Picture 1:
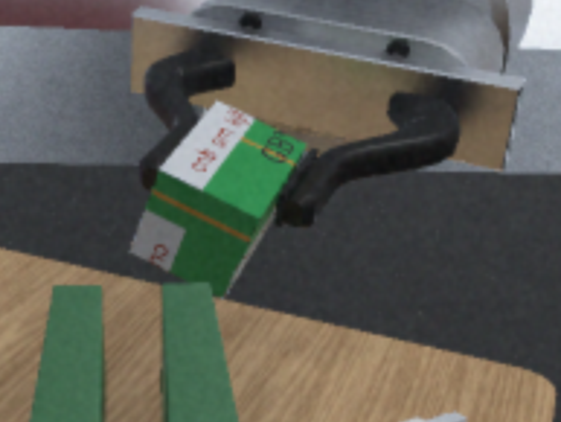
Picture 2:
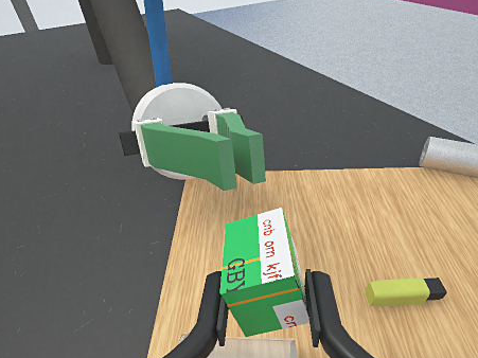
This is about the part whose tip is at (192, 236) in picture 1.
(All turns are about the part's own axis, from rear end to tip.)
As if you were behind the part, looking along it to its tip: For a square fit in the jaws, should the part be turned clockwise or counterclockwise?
clockwise
